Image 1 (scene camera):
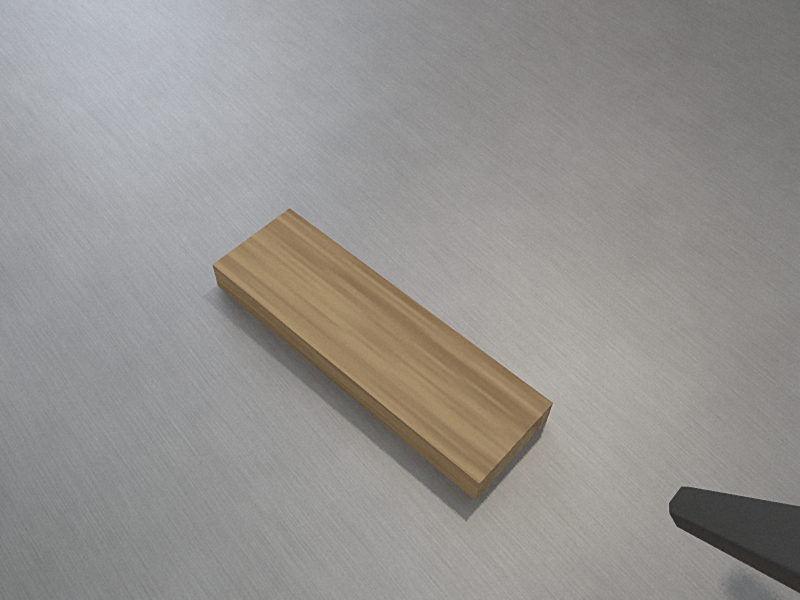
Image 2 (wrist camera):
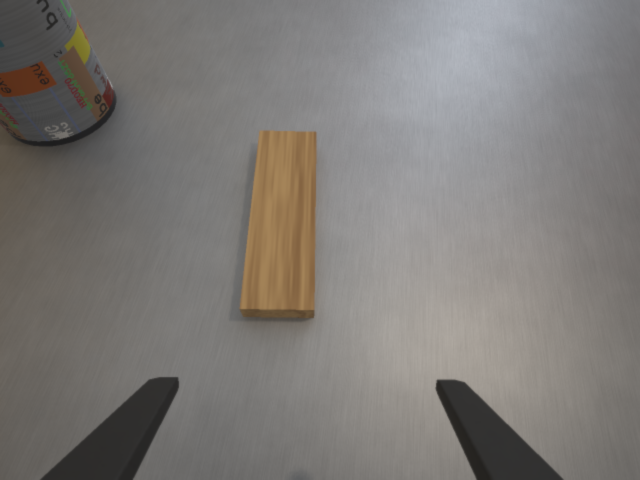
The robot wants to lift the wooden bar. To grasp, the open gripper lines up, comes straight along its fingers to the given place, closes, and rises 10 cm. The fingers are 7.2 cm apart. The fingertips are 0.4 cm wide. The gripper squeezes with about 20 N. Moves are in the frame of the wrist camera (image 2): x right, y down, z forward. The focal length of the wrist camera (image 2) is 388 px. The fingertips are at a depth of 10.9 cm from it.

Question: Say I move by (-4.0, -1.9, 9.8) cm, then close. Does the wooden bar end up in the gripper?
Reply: No.

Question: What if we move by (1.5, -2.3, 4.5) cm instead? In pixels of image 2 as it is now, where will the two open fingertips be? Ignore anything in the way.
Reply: (257, 283) and (439, 285)

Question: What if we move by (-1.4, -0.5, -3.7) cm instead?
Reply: (25, 432) and (419, 434)

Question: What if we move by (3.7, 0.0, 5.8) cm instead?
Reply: (314, 332) and (481, 334)

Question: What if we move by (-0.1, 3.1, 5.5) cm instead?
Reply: (223, 408) and (394, 409)

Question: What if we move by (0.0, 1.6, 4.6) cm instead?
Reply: (220, 380) and (401, 381)

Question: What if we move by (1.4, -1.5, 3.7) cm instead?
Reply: (252, 305) and (444, 307)
